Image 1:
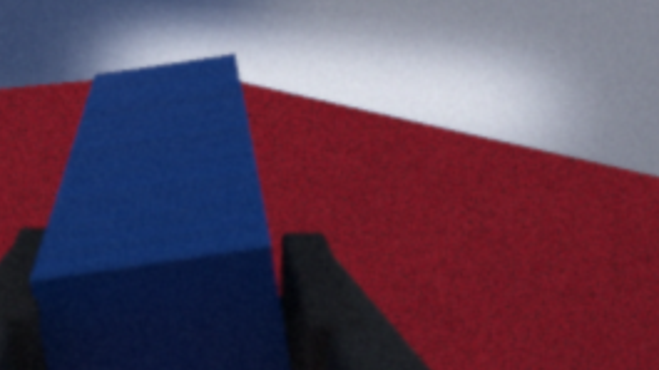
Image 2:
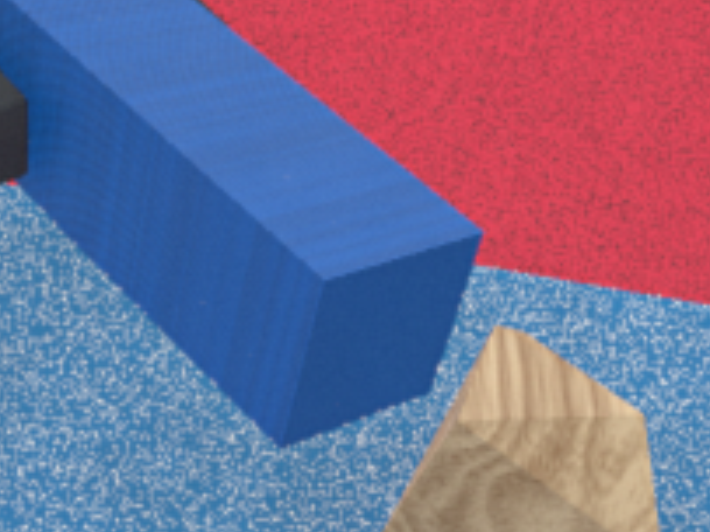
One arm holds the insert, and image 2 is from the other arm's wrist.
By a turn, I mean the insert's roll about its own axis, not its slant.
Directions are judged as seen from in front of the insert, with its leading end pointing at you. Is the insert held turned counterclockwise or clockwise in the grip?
Clockwise
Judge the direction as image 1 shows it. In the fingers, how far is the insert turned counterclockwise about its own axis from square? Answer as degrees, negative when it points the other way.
10.1
